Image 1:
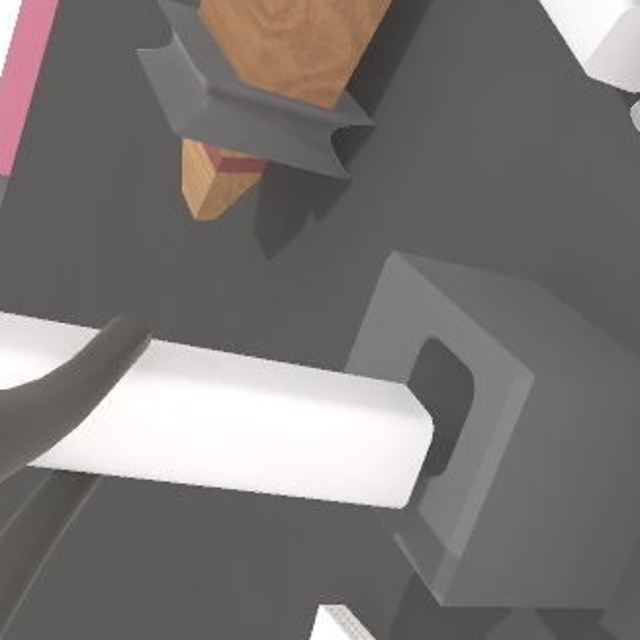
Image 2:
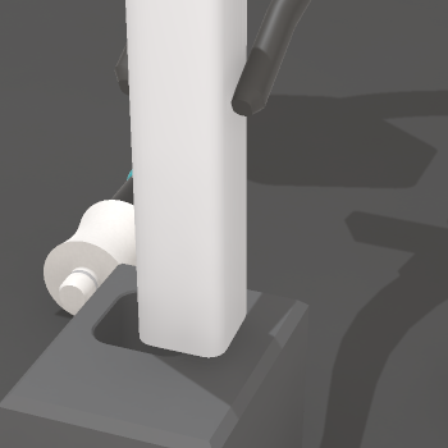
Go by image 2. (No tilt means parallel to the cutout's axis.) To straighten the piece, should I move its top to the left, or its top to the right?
Top to the right
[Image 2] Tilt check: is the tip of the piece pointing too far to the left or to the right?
right
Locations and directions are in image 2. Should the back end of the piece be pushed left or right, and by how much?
Right, 2°
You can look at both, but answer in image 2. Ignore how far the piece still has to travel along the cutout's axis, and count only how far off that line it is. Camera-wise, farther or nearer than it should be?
Nearer
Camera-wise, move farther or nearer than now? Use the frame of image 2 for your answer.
Farther
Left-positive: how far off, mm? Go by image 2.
-6.6 mm
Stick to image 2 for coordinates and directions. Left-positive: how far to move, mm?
6.6 mm
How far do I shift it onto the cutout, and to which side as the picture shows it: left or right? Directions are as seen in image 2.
6.6 mm to the left
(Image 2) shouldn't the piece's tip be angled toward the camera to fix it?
yes
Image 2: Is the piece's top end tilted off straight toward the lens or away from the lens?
Toward the lens, 4 degrees.
